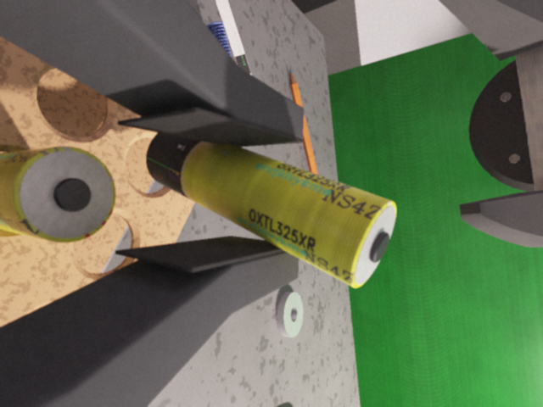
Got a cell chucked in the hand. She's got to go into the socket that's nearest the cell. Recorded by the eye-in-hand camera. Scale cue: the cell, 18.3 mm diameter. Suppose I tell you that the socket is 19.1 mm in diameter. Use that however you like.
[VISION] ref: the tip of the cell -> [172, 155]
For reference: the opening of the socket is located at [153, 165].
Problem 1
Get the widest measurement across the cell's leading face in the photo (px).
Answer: 61
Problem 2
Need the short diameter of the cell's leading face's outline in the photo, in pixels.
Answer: 49
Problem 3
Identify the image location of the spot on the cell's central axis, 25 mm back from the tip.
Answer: [231, 181]
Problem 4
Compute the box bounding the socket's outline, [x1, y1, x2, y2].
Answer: [127, 137, 175, 193]
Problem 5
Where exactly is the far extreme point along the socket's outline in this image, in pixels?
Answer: [175, 164]
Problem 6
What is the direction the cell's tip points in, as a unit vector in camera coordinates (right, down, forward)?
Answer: [-0.76, -0.35, 0.55]
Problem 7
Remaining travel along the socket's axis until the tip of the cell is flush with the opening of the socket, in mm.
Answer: 16 mm
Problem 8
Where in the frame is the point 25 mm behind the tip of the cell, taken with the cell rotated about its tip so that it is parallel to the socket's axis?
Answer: [236, 151]
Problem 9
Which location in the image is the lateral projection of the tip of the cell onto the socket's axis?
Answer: [185, 164]
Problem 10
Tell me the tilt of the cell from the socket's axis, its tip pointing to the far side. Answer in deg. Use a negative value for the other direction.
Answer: 3
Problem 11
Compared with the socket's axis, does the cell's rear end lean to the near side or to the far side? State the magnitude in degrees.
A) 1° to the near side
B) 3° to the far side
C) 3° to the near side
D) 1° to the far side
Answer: C
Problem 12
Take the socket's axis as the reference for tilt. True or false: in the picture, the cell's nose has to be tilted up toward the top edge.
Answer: False
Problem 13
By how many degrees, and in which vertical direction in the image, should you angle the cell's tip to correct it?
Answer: 17° down
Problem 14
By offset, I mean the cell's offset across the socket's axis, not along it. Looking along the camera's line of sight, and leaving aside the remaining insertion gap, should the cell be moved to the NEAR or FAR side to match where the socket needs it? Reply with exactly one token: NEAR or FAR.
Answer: FAR
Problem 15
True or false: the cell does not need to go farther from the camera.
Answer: False
